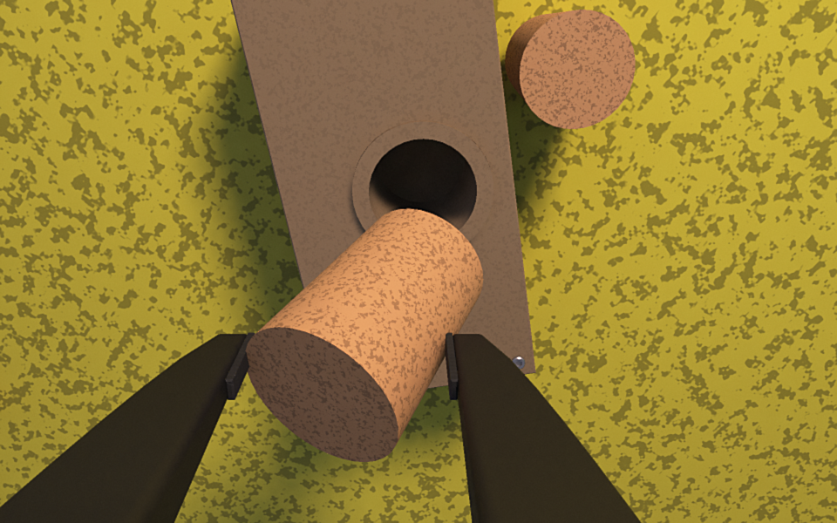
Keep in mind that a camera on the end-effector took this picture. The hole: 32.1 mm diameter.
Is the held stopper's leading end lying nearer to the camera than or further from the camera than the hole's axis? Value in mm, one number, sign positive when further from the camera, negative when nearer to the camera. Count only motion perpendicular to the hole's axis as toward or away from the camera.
4
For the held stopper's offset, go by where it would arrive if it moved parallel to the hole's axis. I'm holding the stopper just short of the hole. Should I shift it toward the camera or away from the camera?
I should shift it toward the camera.
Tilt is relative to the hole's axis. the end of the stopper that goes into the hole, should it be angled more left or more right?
left
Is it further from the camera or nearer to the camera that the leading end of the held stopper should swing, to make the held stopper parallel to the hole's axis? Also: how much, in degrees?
15° further
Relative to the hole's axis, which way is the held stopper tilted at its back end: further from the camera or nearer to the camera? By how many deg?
15° further
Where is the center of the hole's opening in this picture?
(422, 192)
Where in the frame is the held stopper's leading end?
(423, 264)
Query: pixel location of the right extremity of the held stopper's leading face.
(483, 279)
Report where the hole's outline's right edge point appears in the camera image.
(476, 189)
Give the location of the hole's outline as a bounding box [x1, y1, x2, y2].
[368, 138, 476, 243]
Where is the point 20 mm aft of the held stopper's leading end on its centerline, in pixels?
(382, 316)
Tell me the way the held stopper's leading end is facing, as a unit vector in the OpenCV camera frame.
[0.45, -0.55, 0.70]
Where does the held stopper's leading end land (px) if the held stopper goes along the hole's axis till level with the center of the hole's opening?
(420, 207)
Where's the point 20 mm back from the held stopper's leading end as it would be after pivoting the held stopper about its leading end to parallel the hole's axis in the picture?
(425, 301)
